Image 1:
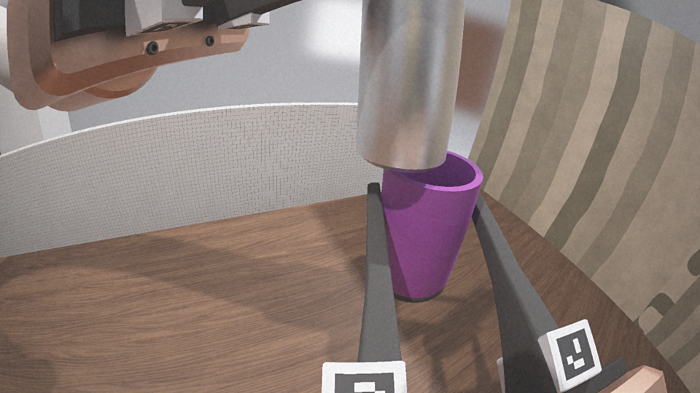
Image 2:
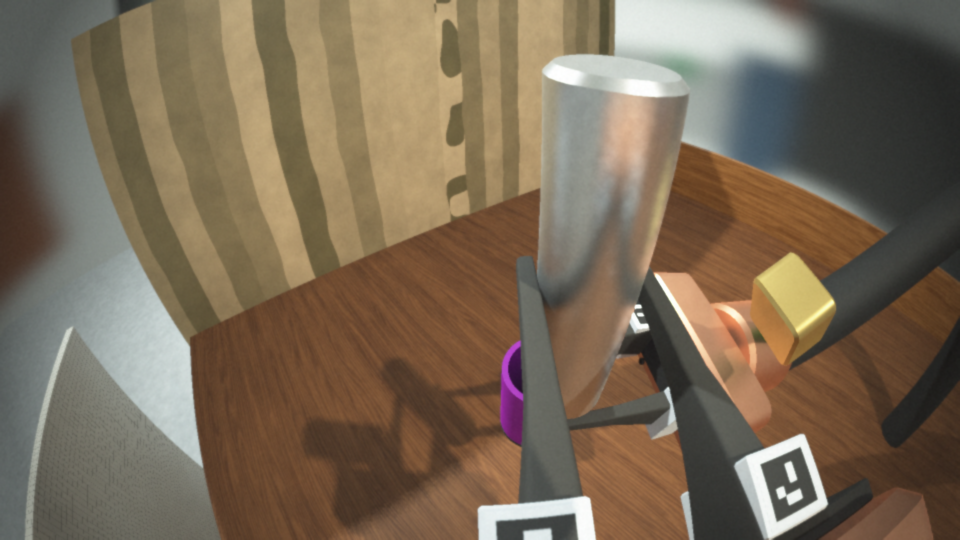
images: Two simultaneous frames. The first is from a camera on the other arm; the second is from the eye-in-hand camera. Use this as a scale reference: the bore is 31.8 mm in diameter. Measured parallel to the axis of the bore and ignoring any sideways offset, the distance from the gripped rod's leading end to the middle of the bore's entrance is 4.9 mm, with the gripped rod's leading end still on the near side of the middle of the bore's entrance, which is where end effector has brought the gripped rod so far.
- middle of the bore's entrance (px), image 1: (434, 165)
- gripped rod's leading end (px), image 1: (400, 156)
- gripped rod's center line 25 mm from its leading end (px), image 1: (408, 80)
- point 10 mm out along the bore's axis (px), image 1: (438, 139)
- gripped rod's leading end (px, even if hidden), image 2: (564, 388)
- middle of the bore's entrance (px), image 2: (543, 368)
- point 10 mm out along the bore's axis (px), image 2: (546, 356)
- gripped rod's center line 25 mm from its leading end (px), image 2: (572, 355)
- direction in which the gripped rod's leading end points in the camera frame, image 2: [0.07, 0.73, 0.68]
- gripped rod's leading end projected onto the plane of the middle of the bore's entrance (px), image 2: (562, 393)
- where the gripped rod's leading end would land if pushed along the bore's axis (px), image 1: (398, 169)
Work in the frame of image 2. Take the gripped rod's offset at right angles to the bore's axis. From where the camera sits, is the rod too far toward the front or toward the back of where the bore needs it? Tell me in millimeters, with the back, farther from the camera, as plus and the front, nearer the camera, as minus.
-10 mm
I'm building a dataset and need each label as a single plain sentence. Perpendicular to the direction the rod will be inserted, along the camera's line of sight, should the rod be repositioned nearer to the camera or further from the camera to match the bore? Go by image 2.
It should be repositioned further from the camera.
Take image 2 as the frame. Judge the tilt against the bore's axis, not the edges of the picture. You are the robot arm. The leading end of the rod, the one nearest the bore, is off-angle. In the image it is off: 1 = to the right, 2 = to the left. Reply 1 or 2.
1
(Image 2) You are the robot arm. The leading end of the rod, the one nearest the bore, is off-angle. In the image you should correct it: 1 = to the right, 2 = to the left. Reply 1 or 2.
2
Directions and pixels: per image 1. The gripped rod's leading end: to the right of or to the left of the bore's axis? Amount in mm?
left, 12 mm
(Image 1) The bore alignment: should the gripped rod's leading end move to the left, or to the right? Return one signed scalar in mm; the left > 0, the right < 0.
-12
